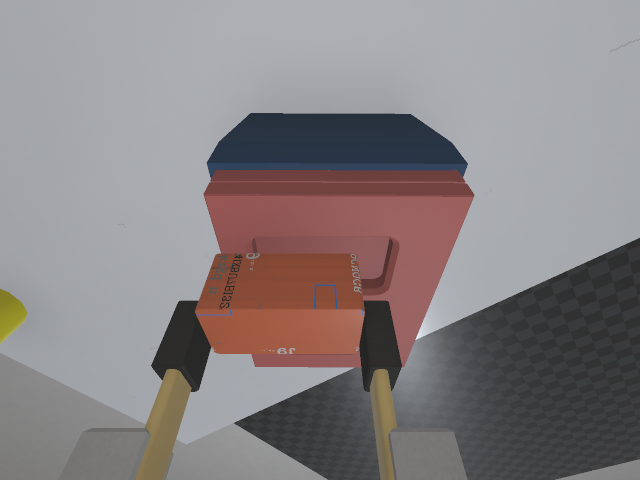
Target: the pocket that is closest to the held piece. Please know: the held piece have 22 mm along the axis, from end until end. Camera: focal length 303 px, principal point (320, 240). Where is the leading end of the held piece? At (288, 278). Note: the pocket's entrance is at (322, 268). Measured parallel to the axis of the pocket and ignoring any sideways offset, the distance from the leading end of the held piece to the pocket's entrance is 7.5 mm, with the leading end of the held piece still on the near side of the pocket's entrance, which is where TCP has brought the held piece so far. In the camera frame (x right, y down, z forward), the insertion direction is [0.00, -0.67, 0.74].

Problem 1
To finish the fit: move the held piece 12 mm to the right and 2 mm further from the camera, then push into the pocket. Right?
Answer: Yes. It's already straight, so go ahead.

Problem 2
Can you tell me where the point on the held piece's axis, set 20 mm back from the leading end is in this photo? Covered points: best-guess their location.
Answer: (283, 328)

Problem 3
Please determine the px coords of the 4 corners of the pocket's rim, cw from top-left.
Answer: (249, 240), (395, 240), (383, 292), (259, 291)

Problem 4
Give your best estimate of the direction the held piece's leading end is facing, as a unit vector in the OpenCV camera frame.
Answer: [0.00, -0.67, 0.74]

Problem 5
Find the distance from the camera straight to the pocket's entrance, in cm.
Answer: 11.5 cm

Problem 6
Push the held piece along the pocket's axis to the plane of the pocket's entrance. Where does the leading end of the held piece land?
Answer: (290, 262)

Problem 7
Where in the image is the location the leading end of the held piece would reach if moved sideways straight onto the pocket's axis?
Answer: (322, 283)
